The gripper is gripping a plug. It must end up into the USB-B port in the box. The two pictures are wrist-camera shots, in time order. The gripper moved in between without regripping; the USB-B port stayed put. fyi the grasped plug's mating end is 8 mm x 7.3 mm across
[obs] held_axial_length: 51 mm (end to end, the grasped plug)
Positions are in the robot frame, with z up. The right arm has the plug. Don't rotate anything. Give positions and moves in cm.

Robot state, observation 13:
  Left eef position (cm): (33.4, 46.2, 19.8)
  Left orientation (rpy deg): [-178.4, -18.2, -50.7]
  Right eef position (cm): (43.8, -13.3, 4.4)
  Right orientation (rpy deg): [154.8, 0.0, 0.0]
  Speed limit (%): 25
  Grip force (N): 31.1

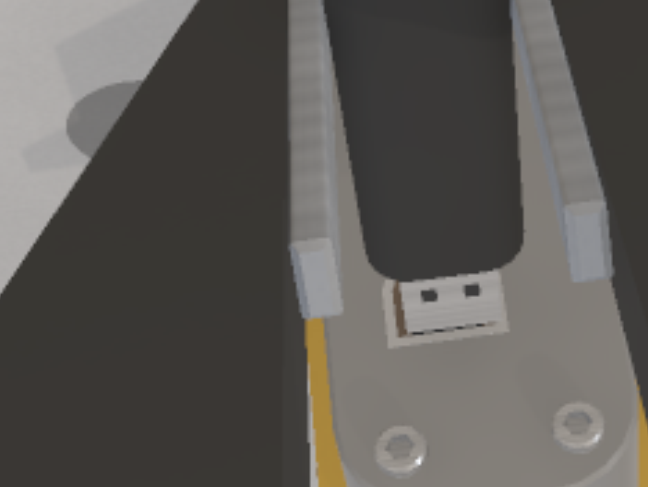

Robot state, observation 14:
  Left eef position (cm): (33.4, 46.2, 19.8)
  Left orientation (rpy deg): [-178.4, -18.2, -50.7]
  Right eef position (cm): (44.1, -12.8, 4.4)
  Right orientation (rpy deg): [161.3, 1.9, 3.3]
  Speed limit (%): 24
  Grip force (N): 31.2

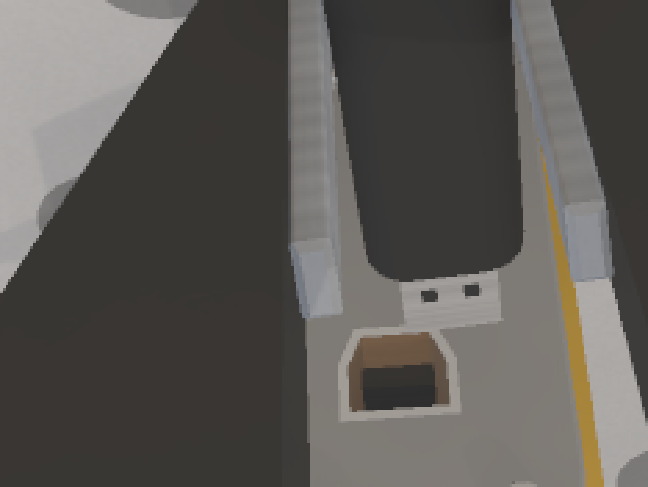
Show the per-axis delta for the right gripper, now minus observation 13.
(0.3, 0.5, 0.0)
